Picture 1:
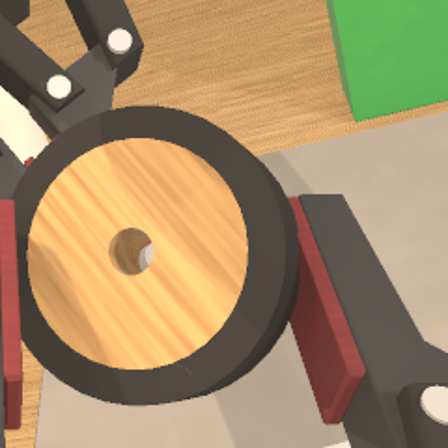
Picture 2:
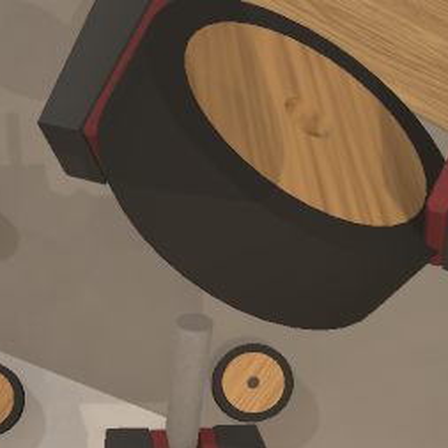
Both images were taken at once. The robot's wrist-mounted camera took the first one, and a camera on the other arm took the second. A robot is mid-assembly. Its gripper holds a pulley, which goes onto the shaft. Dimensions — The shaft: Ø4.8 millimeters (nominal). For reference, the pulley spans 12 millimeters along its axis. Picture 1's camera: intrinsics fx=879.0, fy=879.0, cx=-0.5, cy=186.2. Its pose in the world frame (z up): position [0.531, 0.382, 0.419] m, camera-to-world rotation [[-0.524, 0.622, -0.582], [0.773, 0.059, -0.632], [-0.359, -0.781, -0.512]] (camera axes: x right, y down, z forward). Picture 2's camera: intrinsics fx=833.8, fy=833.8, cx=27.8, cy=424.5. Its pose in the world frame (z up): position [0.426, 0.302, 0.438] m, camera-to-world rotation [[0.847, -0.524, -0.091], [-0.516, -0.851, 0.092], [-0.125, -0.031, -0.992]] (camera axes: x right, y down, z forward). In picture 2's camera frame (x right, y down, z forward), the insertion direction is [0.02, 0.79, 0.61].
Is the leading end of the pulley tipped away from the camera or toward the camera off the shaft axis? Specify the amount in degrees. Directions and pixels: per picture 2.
Away, 13 degrees

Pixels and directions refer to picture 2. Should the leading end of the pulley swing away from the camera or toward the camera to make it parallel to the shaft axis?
Toward

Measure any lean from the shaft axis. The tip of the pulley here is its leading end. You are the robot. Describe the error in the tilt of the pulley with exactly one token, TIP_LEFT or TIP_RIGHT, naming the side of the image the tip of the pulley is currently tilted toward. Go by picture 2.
TIP_LEFT

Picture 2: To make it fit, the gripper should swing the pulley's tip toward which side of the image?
Right
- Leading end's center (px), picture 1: (159, 259)
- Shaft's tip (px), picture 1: (159, 255)
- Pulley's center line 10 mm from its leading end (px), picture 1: (136, 253)
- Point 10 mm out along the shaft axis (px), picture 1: (172, 249)
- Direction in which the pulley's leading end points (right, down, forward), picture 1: [0.48, 0.16, 0.86]
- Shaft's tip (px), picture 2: (194, 322)
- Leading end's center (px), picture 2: (244, 198)
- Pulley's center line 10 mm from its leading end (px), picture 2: (297, 132)
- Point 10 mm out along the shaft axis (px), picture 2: (203, 252)
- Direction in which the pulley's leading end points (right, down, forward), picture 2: [-0.37, 0.51, 0.78]
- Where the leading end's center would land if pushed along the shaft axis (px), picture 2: (226, 322)
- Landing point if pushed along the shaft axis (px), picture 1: (139, 269)
